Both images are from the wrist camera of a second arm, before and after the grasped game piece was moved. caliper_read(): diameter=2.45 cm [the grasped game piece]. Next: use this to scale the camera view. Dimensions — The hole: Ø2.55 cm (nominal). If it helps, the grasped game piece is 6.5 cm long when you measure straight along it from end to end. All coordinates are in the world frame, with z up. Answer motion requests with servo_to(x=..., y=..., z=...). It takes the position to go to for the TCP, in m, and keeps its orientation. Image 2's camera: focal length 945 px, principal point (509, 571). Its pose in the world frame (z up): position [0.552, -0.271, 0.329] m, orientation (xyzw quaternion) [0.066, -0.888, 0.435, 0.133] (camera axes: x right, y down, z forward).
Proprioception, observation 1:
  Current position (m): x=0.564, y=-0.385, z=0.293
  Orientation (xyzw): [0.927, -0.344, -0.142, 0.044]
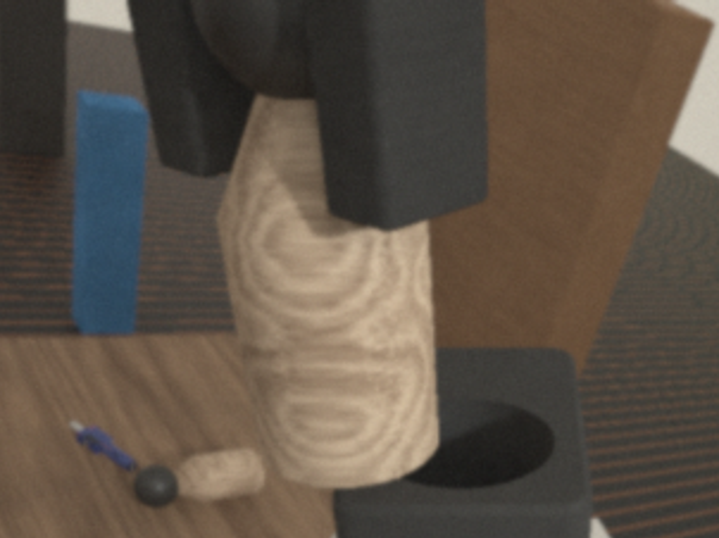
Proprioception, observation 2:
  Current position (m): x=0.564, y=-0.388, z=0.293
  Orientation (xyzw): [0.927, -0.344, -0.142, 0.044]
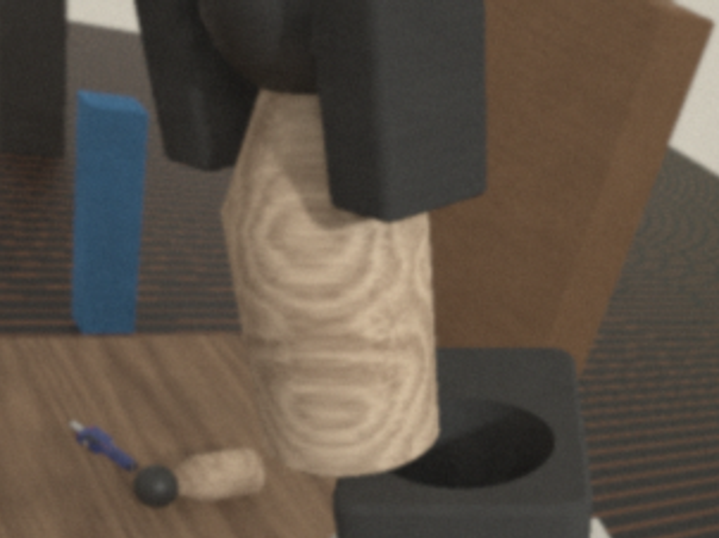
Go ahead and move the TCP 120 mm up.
servo_to(x=0.564, y=-0.388, z=0.413)
